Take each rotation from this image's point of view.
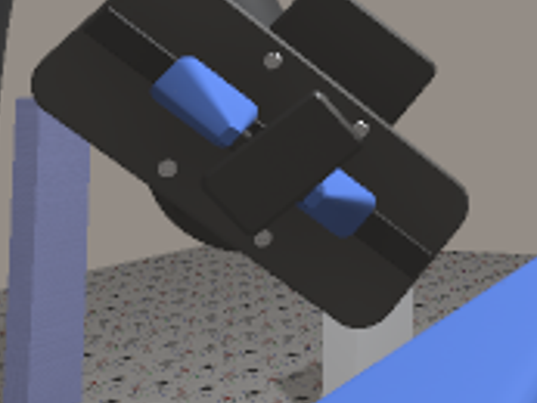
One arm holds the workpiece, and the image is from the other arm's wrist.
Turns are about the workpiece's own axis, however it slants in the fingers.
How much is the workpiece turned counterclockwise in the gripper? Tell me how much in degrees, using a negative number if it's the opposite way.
-9
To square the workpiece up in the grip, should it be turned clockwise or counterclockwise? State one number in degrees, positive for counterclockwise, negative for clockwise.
9
